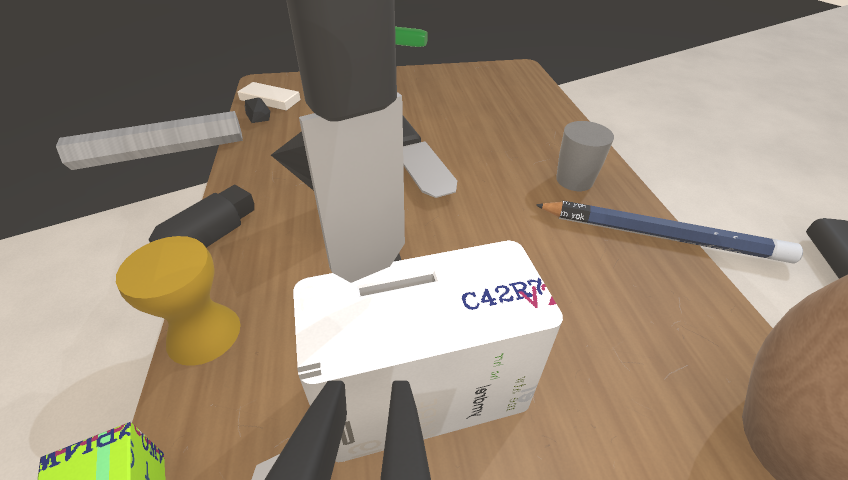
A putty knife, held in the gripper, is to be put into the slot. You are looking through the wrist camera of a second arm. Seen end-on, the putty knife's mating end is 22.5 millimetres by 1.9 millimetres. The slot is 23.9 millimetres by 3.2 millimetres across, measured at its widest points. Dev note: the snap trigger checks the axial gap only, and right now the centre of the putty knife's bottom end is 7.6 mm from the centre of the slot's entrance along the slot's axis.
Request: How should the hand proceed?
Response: Roll the putty knife 16 deg clockwise, as seen from its top. Shift the putty knife 8.0 mm to the right and 1.5 mm away from the viewer. Then slide it straight in.
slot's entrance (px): (397, 283)
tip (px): (370, 273)
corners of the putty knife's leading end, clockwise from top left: (349, 280), (388, 264), (390, 266), (351, 282)
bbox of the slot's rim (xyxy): [358, 272, 435, 295]
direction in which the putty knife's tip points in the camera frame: [-0.03, 0.72, 0.70]
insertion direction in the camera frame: [-0.02, 0.73, 0.68]
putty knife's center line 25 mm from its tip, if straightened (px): (363, 209)
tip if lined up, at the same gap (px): (396, 267)
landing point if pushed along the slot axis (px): (372, 289)
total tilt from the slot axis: 1 deg
